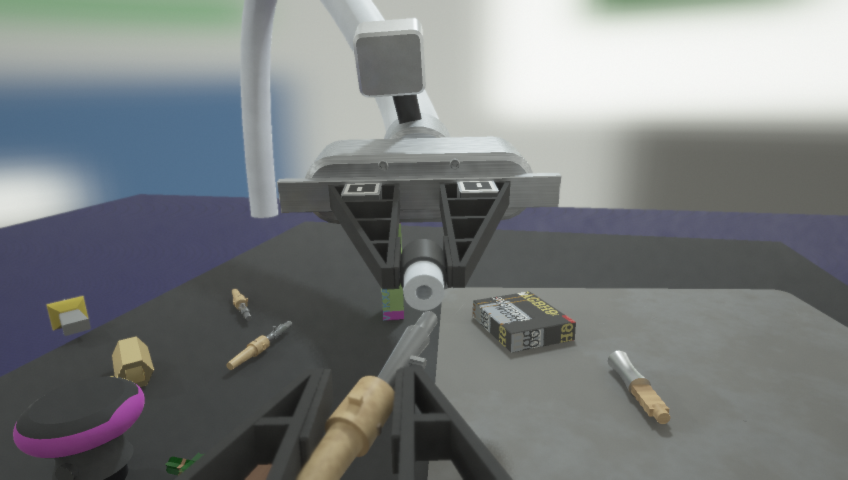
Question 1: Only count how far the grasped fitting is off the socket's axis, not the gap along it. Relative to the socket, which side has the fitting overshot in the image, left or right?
Right

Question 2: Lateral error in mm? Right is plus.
1 mm

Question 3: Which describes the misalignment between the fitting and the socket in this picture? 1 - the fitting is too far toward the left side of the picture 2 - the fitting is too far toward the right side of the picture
2

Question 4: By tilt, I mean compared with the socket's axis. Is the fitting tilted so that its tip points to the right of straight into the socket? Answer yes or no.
yes

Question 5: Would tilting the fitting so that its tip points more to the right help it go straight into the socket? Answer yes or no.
no

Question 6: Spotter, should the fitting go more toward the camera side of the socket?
No

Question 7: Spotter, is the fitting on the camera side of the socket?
Yes

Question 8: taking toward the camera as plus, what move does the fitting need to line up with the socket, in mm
-4 mm
